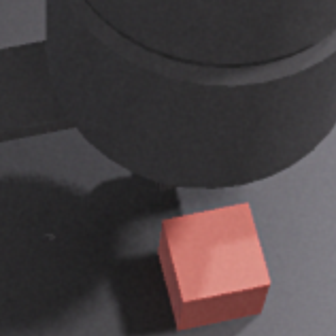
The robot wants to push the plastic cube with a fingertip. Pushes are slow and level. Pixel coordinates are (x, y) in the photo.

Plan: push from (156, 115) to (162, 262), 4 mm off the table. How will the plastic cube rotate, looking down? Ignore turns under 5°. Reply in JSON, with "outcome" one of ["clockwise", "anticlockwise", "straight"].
{"outcome": "anticlockwise"}

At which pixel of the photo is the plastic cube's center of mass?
(212, 267)

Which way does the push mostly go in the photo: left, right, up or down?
down
